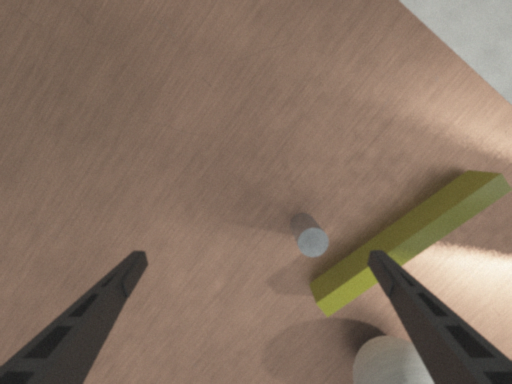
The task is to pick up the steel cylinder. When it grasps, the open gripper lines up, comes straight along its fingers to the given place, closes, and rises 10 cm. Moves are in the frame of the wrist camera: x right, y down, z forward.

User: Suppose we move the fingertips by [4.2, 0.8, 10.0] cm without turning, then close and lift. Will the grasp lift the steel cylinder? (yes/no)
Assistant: yes
